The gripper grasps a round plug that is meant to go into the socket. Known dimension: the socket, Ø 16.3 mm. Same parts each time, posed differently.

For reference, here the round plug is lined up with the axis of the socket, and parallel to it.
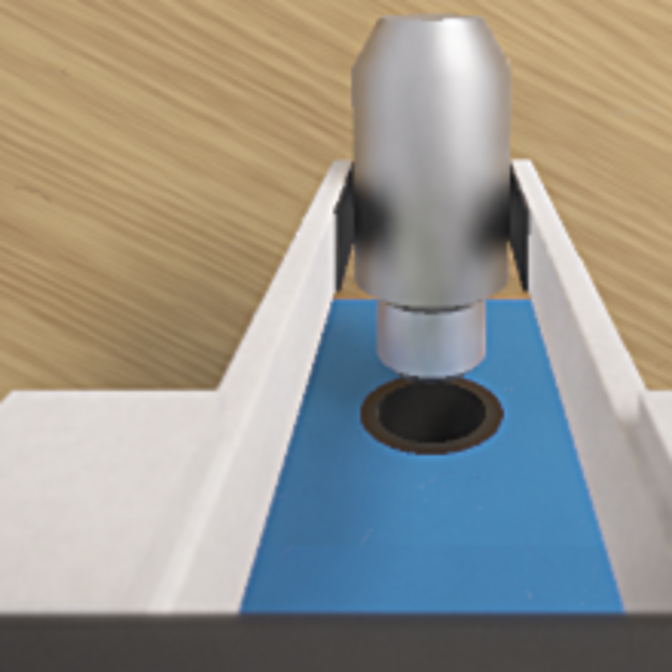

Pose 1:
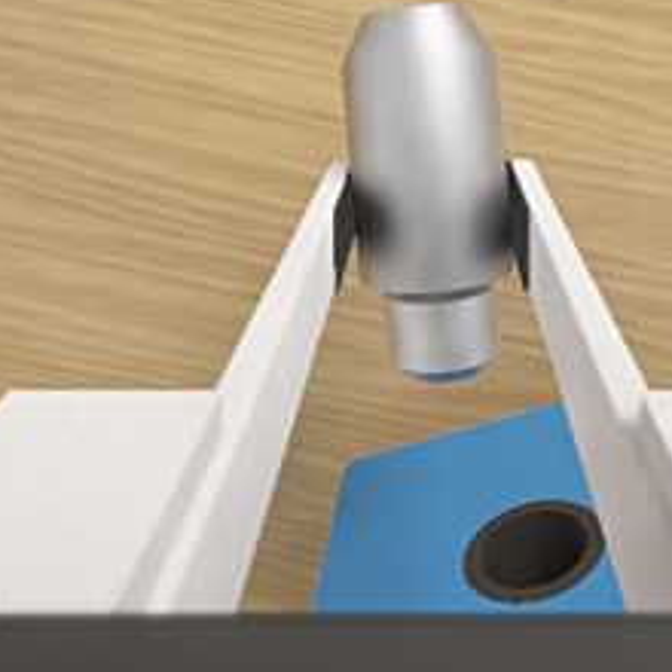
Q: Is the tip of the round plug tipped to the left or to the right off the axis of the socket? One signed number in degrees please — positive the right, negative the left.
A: -11
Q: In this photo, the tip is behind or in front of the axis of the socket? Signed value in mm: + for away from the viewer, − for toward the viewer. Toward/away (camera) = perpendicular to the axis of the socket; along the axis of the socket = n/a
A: 0.7
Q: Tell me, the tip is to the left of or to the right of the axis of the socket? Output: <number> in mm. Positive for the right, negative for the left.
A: -4.7
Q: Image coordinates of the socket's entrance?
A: [533, 547]

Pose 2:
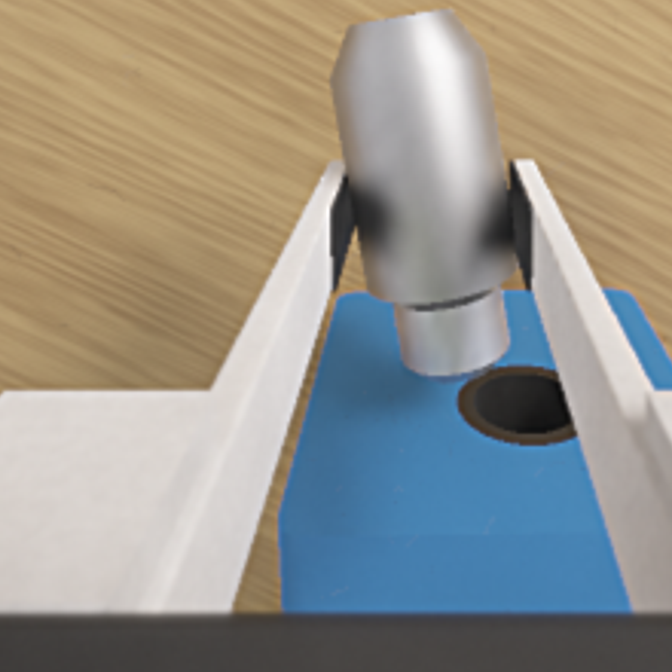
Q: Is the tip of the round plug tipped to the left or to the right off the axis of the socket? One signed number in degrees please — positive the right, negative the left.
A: 9
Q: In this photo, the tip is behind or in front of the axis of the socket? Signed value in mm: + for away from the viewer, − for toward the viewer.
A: -5.1
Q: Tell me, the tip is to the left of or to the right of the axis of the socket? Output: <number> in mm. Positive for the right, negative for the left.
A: -10.1
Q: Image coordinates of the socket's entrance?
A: [526, 402]

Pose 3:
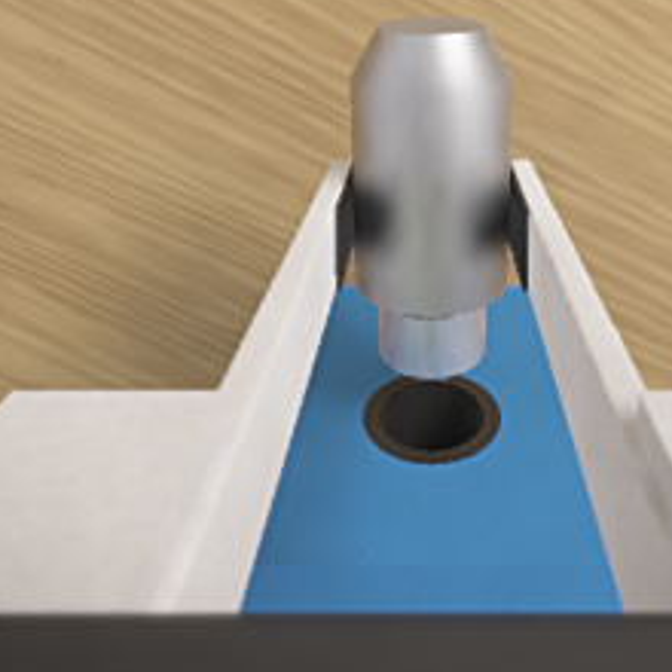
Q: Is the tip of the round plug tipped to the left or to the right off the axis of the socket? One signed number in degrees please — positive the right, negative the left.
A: 0
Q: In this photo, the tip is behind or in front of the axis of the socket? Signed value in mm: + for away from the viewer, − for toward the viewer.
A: 0.0
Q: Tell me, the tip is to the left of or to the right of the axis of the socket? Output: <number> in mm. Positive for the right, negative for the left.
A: 0.0
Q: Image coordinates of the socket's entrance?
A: [431, 414]

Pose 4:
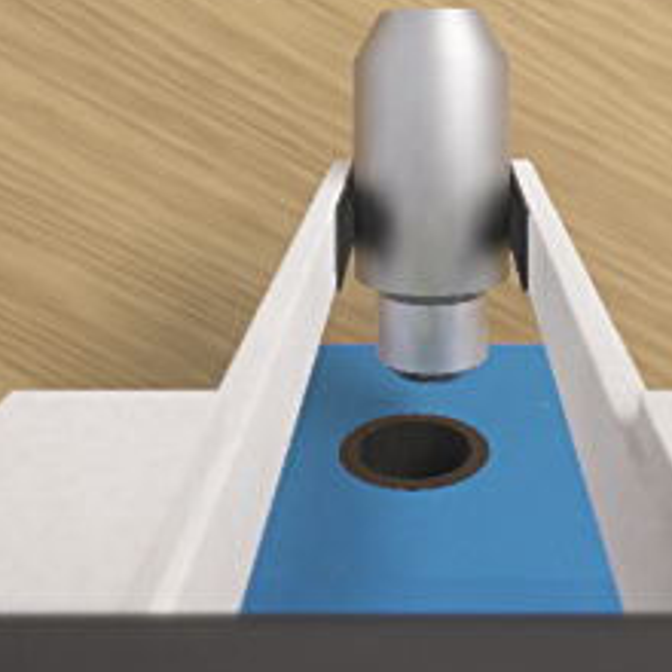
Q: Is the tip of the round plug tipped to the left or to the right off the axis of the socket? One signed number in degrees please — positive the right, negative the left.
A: 0
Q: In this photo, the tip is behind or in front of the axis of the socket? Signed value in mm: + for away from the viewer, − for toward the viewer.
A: 2.8
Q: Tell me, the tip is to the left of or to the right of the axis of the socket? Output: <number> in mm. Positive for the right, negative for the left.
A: 2.4
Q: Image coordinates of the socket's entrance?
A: [414, 448]

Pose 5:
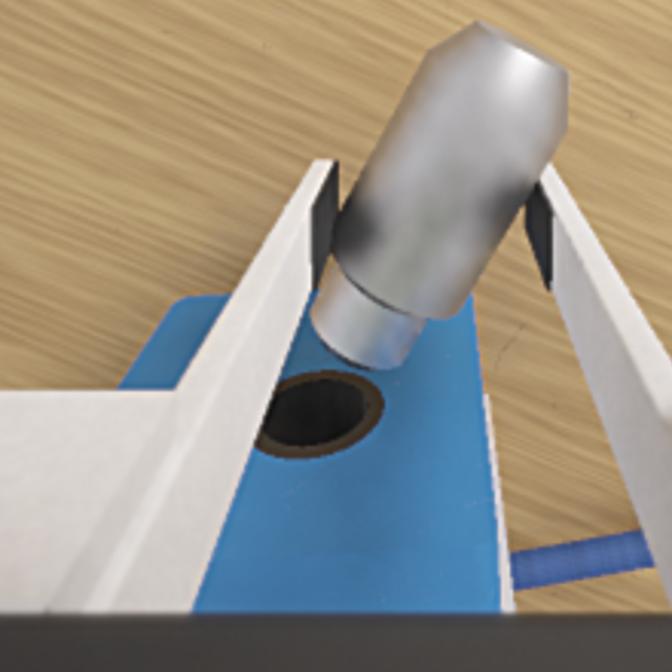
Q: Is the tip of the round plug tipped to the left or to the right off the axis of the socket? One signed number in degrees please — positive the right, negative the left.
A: -31
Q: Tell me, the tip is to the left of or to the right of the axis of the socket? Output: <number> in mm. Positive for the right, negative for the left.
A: 6.5
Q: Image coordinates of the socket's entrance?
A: [314, 411]

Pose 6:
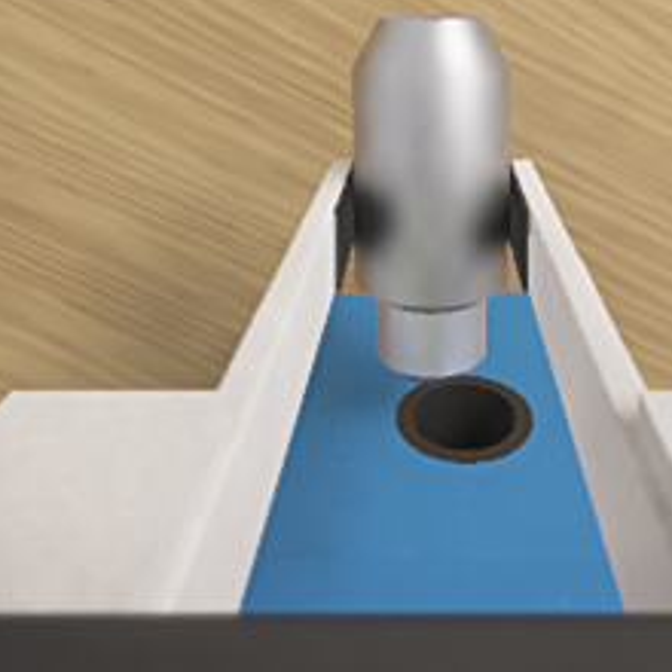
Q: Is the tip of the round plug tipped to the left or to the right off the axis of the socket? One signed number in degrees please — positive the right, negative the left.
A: 0
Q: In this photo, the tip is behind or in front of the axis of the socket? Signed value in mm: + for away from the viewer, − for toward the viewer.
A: -3.2
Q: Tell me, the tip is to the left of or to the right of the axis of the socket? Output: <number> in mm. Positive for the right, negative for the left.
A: -5.0
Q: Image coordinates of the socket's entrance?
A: [464, 415]
